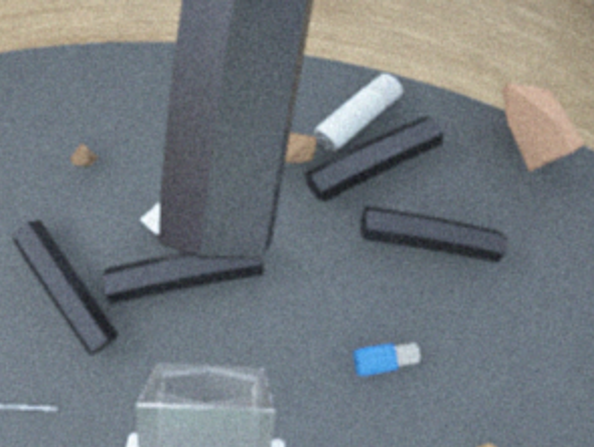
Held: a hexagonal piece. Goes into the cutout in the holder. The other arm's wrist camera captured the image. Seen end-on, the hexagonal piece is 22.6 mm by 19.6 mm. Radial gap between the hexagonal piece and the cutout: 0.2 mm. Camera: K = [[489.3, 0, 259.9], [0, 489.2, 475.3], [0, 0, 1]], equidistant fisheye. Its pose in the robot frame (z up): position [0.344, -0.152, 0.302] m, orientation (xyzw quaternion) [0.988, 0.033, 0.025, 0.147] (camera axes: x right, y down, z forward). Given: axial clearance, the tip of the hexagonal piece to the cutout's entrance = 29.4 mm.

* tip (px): [216, 243]
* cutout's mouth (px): [208, 382]
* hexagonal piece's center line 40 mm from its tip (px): [244, 35]
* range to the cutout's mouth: 10.4 cm
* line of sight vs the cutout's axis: 72 deg
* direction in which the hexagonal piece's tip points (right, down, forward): [-0.14, 0.73, 0.67]
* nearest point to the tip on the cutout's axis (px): [216, 243]
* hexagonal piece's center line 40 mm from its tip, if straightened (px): [232, 47]
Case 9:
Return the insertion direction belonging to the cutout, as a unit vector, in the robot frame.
[0.00, -0.98, -0.20]
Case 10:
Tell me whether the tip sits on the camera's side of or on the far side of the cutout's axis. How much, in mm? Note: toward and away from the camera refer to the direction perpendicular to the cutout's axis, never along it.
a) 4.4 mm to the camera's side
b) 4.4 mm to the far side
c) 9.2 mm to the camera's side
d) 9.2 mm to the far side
a
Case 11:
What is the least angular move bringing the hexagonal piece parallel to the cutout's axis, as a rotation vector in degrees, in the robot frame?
[-14, -1, 3]
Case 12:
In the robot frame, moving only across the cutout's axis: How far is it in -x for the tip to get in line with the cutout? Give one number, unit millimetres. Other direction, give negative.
0.3
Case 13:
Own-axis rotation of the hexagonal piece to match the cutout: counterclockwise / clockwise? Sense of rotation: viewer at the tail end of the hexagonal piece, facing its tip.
counterclockwise
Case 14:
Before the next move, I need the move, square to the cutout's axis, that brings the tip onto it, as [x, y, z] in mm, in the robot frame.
[-0.3, 0.9, -4.4]
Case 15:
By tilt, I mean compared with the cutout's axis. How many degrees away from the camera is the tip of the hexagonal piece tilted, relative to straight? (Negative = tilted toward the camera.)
15°
